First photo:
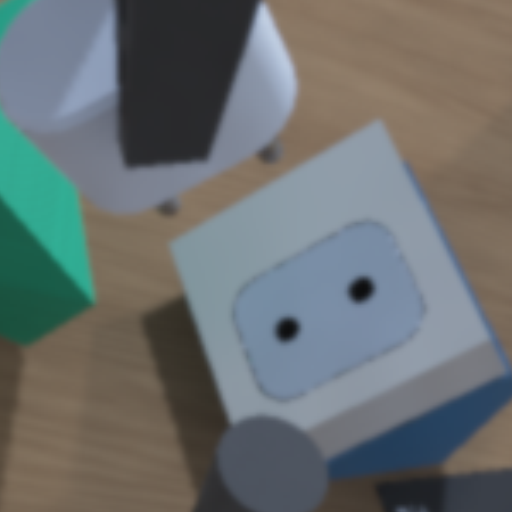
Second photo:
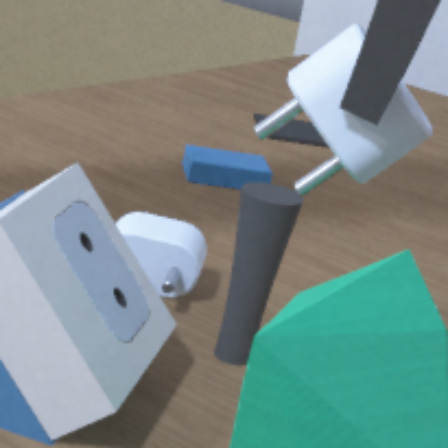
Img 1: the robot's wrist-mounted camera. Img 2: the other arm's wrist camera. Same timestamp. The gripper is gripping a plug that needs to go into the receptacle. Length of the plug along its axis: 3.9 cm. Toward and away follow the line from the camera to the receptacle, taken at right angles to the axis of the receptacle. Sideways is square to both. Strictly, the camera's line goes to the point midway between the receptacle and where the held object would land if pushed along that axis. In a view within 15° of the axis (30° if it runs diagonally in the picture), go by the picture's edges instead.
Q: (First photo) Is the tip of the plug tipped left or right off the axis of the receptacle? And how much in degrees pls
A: 3° left
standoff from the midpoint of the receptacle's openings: 59 mm
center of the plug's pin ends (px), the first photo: [220, 180]
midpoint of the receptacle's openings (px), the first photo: [323, 310]
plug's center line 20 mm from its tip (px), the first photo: [171, 110]
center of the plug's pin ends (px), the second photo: [277, 162]
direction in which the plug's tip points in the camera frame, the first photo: [0.34, 0.24, 0.91]
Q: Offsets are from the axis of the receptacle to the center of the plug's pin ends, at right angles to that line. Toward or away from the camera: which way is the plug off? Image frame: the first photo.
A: Toward the camera
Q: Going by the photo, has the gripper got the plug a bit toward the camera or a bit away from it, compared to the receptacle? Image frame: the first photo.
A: A bit toward the camera, 4 mm.
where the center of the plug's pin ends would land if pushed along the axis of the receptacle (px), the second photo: [103, 260]
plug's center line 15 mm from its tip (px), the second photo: [322, 131]
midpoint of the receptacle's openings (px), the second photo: [103, 270]
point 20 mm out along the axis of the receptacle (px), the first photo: [290, 272]
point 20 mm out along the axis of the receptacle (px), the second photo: [160, 239]
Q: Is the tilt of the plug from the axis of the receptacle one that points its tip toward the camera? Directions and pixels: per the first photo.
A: no
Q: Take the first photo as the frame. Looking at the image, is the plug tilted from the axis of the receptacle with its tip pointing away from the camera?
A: yes
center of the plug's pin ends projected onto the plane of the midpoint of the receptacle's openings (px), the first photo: [336, 317]
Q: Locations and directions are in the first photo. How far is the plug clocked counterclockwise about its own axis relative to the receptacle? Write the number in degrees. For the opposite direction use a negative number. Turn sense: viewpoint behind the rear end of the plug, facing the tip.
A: -1
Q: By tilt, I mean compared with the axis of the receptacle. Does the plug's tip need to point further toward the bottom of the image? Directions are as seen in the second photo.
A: No
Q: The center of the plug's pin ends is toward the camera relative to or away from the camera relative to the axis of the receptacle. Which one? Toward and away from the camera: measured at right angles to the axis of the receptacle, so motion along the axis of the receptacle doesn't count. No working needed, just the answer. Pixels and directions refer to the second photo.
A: away
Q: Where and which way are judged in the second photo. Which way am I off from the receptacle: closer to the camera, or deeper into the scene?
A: Deeper into the scene.
